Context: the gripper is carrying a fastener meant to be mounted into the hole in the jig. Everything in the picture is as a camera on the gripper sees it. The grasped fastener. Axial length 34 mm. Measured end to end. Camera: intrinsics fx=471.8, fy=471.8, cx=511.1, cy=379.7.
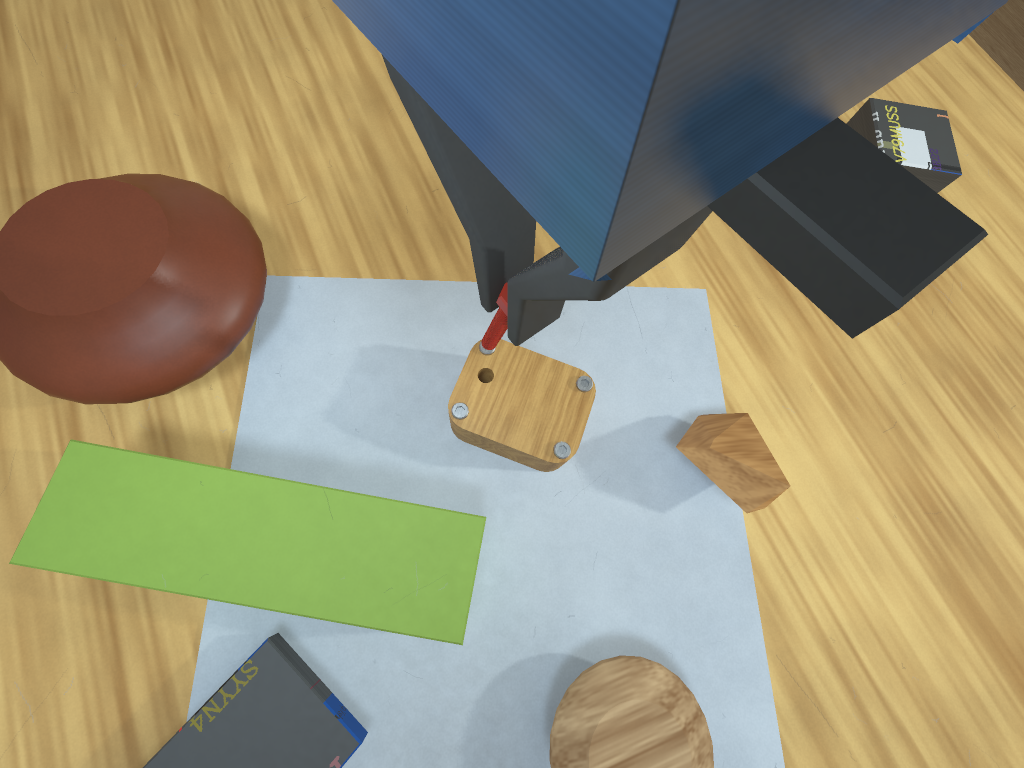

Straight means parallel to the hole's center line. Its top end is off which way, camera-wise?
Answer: Toward the camera.
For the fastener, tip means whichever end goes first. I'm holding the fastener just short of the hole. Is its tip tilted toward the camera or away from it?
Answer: Away from the camera.
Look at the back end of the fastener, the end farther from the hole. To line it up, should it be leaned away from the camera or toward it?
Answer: Away
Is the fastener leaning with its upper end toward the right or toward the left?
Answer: Its upper end is leaning toward the right.
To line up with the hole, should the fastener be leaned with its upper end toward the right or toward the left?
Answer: Its upper end should be leaned toward the left.
